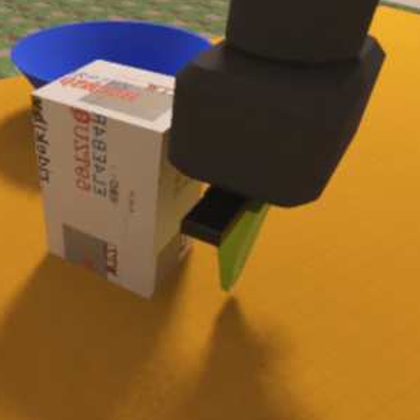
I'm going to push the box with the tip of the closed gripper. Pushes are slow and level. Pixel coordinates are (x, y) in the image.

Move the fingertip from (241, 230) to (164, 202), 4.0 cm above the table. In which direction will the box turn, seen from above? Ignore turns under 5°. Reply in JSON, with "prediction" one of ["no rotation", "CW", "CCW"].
{"prediction": "no rotation"}
